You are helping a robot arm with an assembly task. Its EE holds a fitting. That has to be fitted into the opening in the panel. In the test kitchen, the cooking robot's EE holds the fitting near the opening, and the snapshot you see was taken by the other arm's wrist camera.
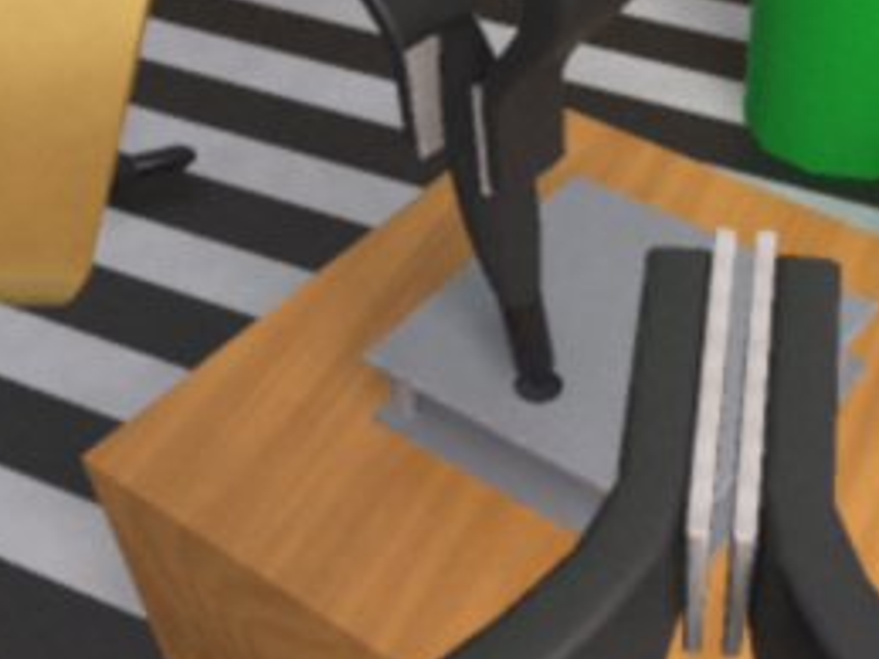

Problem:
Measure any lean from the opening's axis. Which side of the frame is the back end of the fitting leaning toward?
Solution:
Left
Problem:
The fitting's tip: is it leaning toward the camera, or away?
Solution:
toward
